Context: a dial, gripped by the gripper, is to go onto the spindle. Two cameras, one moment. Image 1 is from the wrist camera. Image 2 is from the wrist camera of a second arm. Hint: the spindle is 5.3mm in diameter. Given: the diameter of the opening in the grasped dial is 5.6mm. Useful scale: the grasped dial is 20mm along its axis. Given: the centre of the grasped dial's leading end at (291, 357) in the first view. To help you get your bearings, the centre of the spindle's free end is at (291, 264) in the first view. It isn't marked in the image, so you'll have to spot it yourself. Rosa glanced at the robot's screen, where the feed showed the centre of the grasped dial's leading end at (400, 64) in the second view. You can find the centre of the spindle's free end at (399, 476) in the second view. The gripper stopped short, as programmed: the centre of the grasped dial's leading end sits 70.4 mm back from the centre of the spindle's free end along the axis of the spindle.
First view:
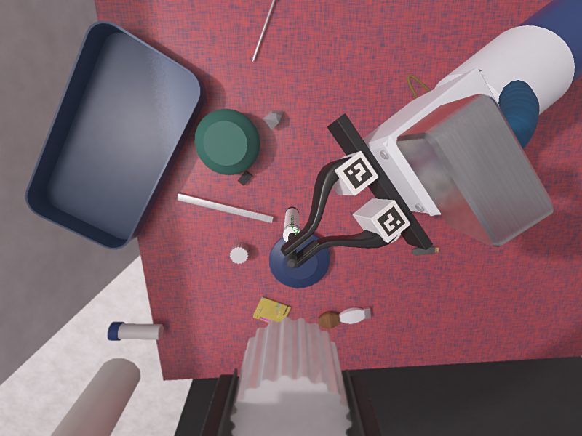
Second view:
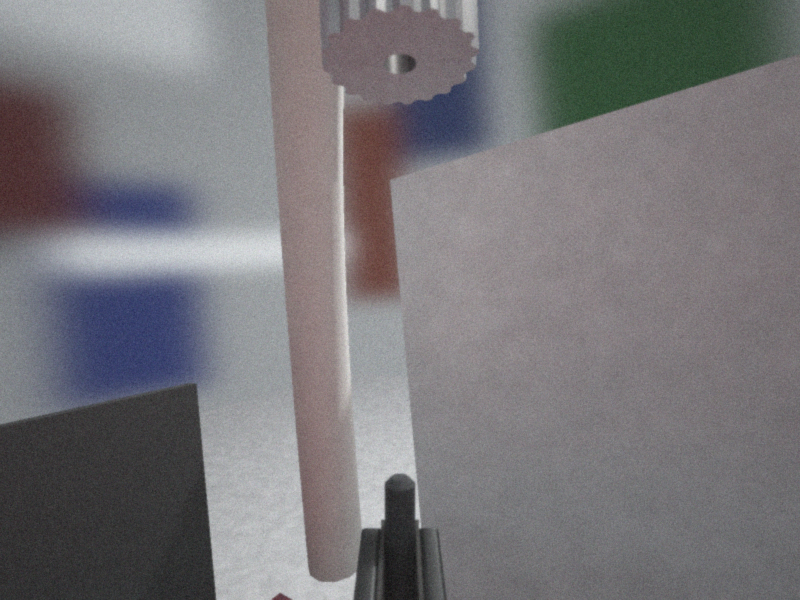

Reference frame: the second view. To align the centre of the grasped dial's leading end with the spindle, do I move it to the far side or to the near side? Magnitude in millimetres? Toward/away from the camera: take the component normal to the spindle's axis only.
0.0 mm
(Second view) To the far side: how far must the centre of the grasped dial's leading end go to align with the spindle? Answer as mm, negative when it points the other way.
0.0
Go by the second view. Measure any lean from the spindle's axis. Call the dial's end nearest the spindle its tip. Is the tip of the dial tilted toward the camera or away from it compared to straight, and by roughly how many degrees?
Toward the camera, 2°
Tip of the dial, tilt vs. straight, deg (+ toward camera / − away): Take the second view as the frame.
2°
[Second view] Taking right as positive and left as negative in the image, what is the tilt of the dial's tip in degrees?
2°
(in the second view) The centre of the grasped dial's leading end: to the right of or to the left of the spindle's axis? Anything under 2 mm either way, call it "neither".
neither
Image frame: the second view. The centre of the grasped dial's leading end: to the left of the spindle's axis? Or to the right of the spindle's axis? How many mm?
0.0 mm
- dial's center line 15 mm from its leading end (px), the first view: (290, 403)
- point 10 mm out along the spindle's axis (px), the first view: (291, 272)
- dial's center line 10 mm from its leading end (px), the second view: (397, 7)
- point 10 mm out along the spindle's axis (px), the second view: (399, 418)
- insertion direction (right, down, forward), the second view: [0.00, 1.00, 0.00]
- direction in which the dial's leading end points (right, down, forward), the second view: [0.04, 1.00, -0.03]
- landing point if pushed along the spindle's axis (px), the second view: (400, 476)
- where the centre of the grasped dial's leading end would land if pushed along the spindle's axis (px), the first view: (291, 264)
